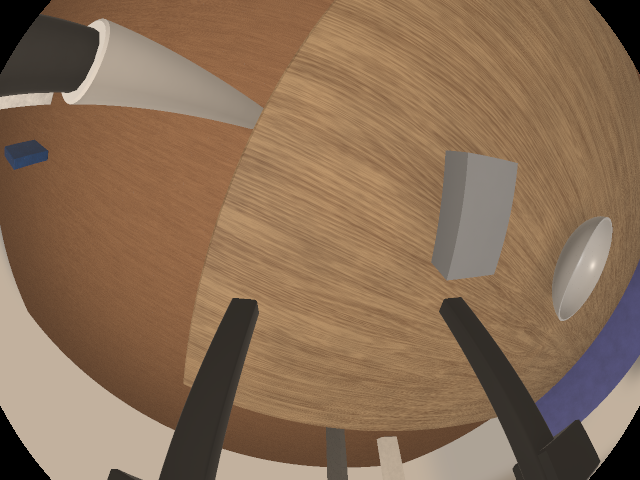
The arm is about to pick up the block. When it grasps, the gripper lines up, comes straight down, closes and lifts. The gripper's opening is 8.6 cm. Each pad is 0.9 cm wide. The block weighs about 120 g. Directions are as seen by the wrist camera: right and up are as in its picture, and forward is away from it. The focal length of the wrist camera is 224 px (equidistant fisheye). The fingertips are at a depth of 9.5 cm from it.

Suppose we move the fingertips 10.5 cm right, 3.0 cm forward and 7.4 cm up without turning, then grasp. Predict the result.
It's held firmly, and lifts cleanly.

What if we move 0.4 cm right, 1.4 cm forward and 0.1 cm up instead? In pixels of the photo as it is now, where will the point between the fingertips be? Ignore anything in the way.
(359, 297)

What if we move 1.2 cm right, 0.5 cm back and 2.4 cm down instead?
(380, 358)

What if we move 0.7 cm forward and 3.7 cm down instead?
(350, 370)

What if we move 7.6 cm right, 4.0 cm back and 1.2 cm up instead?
(547, 286)
